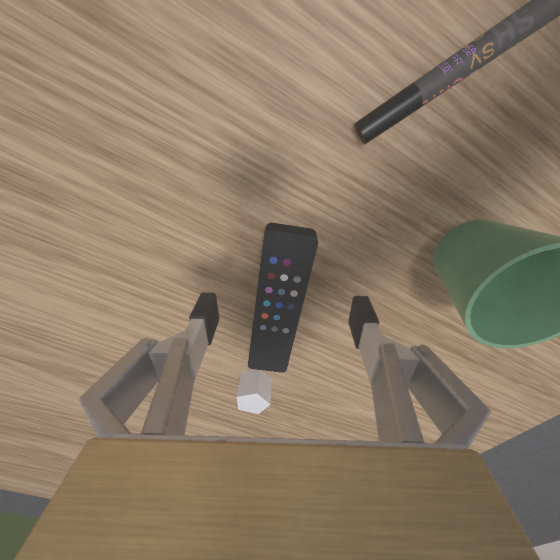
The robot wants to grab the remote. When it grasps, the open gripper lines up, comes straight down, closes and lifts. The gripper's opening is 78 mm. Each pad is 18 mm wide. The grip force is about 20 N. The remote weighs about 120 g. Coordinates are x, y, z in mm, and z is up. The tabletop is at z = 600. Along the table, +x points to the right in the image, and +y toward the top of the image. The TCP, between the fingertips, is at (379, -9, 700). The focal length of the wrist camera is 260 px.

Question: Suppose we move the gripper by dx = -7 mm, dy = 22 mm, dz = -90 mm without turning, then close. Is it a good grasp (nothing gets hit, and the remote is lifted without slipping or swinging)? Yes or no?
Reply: No

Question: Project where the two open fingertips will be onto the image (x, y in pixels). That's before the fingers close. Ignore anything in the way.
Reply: (230, 219) and (323, 221)
